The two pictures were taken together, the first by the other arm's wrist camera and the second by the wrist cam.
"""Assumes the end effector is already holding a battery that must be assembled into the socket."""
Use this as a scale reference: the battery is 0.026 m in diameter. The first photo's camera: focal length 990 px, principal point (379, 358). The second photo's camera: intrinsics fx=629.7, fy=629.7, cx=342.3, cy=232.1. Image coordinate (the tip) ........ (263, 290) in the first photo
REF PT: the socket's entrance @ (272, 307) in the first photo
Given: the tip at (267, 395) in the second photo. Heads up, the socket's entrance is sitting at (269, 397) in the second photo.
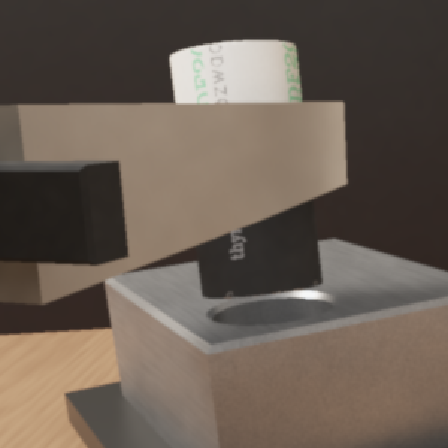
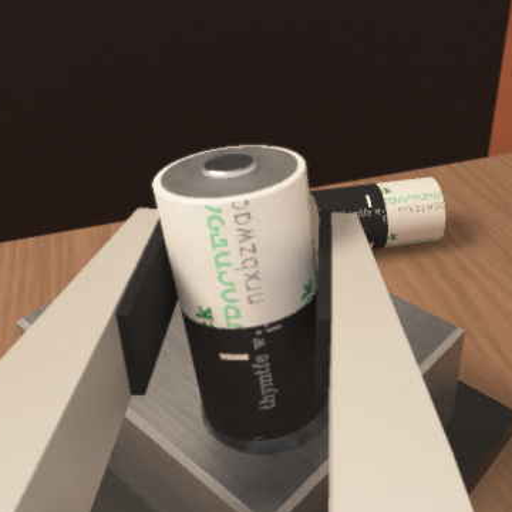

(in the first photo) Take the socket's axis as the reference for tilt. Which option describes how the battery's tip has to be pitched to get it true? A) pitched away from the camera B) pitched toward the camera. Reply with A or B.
A

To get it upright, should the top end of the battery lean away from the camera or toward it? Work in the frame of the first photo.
toward

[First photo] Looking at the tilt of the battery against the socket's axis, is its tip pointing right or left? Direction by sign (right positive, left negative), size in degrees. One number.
1

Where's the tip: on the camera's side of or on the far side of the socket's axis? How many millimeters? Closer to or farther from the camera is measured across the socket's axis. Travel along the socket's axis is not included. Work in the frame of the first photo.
camera's side, 3.0 mm

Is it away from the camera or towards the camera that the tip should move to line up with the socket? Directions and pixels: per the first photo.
away

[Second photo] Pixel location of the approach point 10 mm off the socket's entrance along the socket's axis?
(266, 364)

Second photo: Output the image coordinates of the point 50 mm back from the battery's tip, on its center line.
(229, 169)

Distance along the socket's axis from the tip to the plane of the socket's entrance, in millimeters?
4.6 mm

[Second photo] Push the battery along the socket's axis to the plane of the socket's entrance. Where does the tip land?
(268, 410)

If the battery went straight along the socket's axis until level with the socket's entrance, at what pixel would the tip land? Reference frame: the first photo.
(265, 311)
